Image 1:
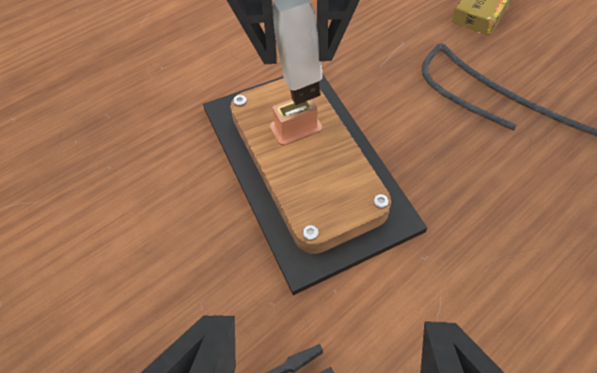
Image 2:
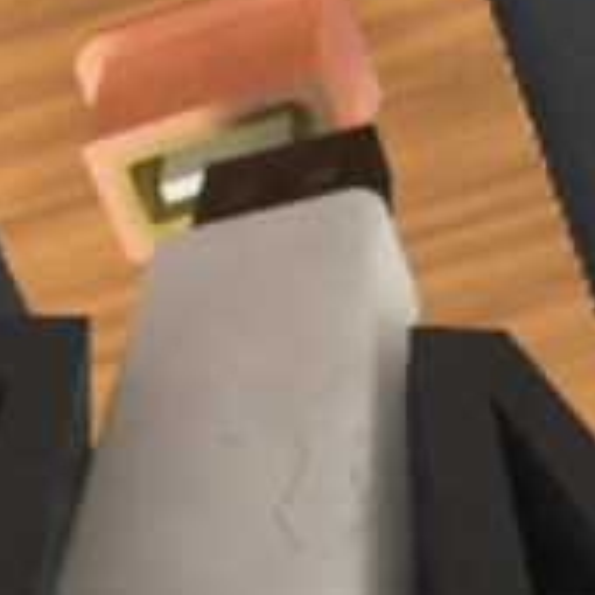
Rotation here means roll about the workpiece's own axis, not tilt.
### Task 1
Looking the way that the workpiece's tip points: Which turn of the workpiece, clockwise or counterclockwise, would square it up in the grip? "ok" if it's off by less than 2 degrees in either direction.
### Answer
Clockwise
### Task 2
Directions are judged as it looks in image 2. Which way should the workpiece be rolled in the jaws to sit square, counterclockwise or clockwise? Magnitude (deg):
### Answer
Clockwise, 20 degrees
